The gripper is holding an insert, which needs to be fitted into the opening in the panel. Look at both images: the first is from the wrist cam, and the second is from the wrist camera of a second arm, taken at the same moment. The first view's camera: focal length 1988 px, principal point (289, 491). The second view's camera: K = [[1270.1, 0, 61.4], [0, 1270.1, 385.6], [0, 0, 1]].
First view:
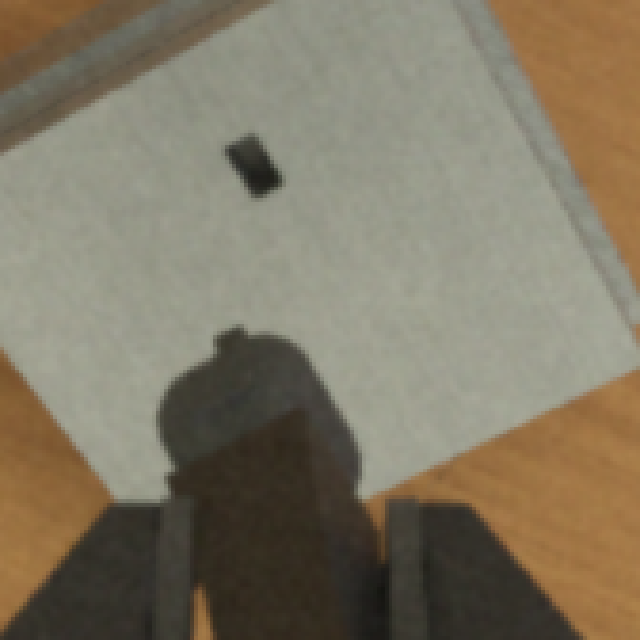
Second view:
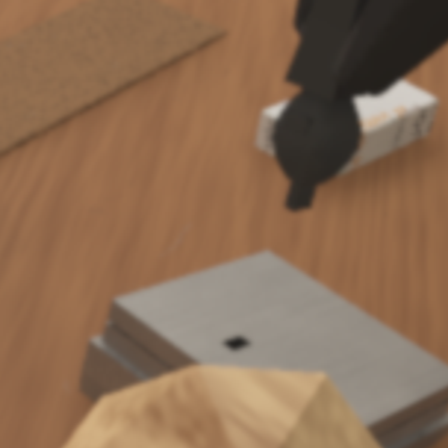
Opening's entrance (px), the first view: (254, 167)
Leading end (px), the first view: (241, 354)
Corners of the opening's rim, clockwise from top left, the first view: (223, 150), (253, 133), (284, 184), (255, 199)
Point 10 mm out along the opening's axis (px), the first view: (256, 219)
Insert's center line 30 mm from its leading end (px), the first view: (290, 583)
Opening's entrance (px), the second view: (236, 343)
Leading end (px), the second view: (297, 207)
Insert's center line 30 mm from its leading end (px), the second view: (344, 30)
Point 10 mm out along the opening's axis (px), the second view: (253, 296)
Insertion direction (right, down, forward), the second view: [-0.21, 0.80, 0.56]
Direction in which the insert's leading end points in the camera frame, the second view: [-0.15, 0.85, 0.50]
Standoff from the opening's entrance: 28.8 mm
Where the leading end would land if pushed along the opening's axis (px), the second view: (247, 348)
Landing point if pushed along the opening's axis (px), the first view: (237, 185)

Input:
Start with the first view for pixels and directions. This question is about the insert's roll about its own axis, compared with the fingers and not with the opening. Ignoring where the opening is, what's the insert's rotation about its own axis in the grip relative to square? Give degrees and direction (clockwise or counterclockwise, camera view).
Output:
27° counterclockwise

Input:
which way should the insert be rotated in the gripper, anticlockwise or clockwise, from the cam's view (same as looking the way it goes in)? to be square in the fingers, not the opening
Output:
clockwise

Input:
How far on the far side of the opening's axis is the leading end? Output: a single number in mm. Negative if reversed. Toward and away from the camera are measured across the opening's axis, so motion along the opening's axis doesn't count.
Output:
1.6

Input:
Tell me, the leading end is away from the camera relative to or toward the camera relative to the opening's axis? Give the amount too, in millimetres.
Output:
Away, 1.6 mm

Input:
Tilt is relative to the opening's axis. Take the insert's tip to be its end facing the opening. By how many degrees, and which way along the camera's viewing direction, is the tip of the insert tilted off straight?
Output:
2° away from the camera

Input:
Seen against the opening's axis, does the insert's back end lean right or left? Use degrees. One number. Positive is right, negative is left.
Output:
5

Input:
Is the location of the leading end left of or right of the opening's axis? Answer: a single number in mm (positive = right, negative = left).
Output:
-1.5

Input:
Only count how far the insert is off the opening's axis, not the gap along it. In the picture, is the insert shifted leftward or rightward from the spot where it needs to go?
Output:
It's shifted leftward.

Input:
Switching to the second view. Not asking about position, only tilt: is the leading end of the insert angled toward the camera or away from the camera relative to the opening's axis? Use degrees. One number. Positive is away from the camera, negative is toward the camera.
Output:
-3

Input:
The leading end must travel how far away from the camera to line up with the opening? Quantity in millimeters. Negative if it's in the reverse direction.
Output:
0.5
